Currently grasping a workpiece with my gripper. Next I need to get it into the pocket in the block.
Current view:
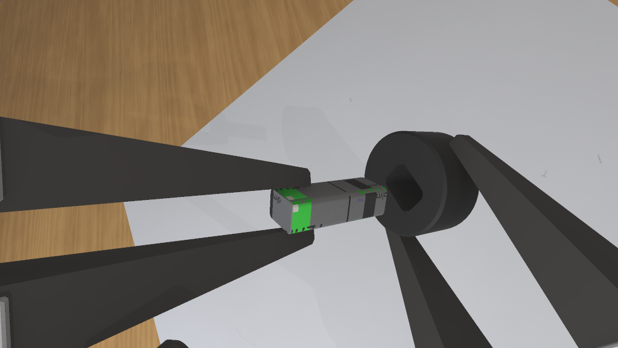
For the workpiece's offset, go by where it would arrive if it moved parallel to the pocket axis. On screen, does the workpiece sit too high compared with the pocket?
No
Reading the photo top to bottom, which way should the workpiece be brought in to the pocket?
Toward the top
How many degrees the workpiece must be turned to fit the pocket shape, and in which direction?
33.8° clockwise
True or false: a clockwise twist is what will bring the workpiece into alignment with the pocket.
True
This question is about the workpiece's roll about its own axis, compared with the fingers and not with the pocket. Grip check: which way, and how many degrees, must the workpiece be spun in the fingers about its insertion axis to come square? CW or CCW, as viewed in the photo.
CCW 19.2°
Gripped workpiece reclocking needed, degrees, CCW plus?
+19.2°
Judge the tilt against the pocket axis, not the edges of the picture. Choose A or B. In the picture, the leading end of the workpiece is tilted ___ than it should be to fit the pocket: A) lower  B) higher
B
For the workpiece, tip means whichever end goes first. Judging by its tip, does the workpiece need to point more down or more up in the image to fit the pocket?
down
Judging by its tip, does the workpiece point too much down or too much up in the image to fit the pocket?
up
